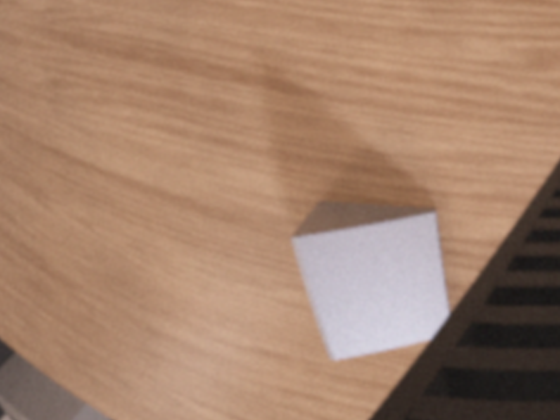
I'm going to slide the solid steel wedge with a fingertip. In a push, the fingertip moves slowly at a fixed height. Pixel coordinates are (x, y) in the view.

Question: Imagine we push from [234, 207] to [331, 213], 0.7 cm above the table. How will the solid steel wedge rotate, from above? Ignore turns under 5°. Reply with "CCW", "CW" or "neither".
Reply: CW
